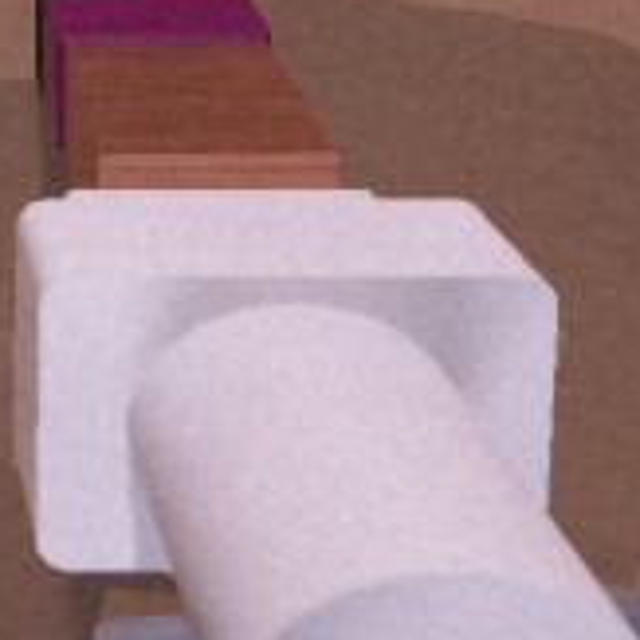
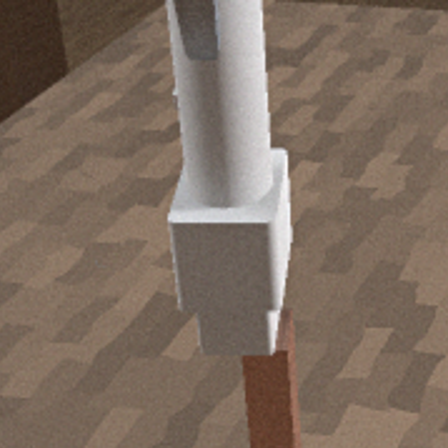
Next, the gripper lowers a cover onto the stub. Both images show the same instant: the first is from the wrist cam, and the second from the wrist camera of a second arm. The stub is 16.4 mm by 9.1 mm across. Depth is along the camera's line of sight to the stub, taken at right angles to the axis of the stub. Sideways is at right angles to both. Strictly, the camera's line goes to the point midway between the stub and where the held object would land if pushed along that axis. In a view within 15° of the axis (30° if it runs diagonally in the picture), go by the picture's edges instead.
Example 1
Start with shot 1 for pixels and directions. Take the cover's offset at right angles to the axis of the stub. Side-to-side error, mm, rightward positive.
-1.8 mm
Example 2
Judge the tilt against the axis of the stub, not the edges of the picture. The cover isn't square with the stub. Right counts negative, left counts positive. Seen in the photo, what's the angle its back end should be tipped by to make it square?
2.1°
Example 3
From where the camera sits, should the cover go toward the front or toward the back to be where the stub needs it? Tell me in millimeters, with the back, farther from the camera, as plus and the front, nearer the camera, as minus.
-4.6 mm
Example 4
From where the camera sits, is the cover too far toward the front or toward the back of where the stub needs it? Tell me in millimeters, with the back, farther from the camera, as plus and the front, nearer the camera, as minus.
+4.6 mm
